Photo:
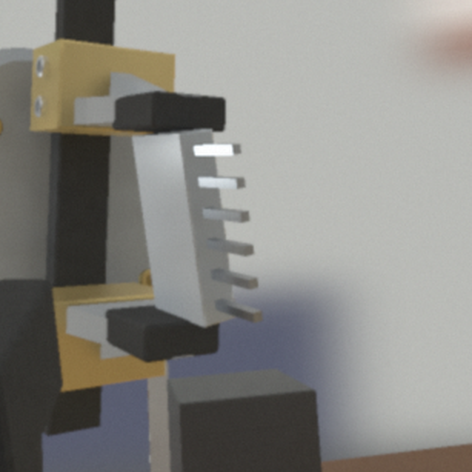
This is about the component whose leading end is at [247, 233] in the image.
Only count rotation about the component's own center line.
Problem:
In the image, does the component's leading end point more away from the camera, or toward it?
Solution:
toward
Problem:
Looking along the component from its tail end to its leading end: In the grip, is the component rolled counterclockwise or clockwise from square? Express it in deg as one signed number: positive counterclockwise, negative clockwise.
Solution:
-11
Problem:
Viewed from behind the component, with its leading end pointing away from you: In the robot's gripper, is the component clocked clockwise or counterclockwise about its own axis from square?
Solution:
clockwise
